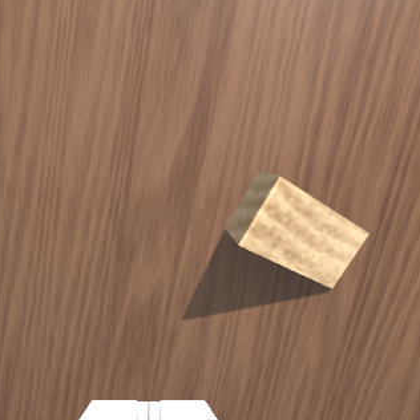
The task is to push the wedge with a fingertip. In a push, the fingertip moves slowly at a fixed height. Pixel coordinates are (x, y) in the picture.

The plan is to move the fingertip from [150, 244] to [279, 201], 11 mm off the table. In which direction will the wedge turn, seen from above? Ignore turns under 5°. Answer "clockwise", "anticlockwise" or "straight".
clockwise
